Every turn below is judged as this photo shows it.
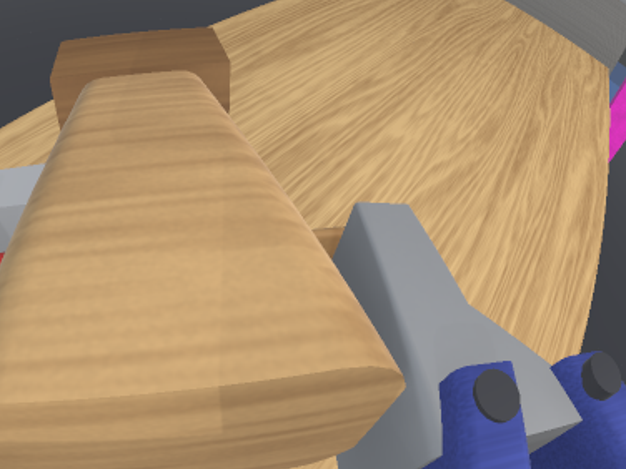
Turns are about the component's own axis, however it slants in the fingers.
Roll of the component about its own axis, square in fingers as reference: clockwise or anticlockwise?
Anticlockwise
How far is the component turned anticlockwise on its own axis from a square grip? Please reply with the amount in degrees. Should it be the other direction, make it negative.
4
